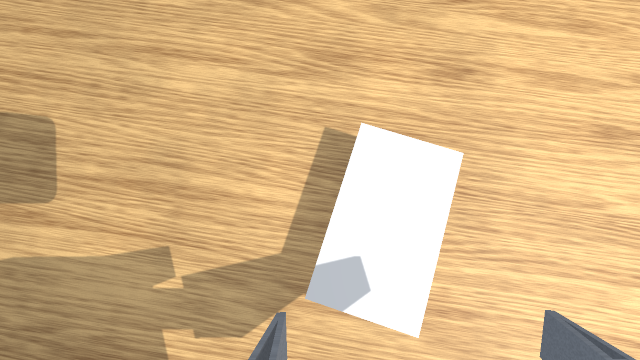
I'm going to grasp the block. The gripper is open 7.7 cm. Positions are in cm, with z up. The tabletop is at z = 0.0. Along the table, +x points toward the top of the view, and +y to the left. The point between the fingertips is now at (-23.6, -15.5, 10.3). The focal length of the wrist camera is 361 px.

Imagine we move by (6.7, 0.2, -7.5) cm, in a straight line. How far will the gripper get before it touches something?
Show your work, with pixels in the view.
Path of the gripper's tip: (414, 334) to (369, 179)
Height above the table: 10.3 cm to 2.8 cm
After 9.3 cm, a finger hits the block at (443, 199).
Answer: About 9.3 cm

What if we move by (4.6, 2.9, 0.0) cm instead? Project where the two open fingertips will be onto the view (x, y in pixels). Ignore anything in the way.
(202, 187) and (433, 185)

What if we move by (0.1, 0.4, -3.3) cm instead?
(283, 317) and (480, 316)

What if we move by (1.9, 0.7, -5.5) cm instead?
(284, 271) and (451, 269)
